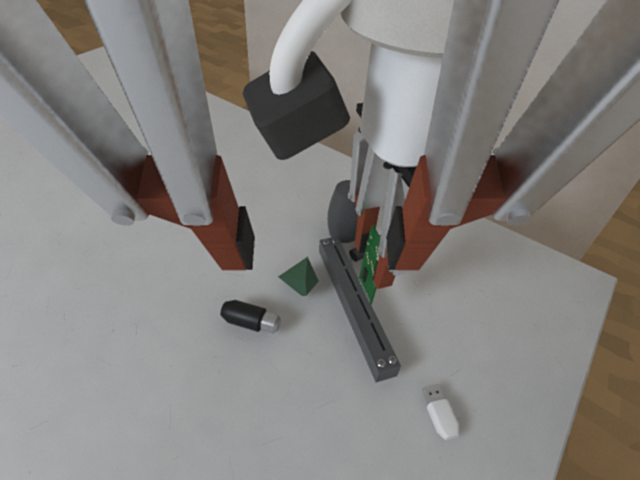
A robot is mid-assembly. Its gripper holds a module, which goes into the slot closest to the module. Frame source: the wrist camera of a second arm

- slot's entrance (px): [363, 306]
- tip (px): [364, 291]
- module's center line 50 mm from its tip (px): [376, 248]
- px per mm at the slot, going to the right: 1.3
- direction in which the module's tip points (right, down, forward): [-0.09, 0.68, 0.73]
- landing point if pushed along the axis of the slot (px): [362, 303]
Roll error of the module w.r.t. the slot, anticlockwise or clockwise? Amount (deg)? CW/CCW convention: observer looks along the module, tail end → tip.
0°
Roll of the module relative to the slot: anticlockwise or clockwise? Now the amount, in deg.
0°
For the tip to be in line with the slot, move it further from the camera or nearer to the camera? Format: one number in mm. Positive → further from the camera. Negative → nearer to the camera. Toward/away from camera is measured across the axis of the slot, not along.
-2.4
